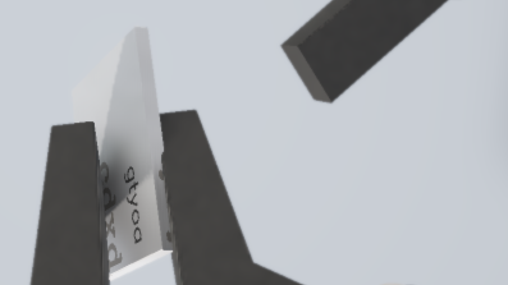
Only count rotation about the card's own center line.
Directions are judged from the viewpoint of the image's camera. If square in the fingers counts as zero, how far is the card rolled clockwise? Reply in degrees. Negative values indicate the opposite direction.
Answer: 28
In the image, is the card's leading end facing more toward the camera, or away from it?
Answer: Away
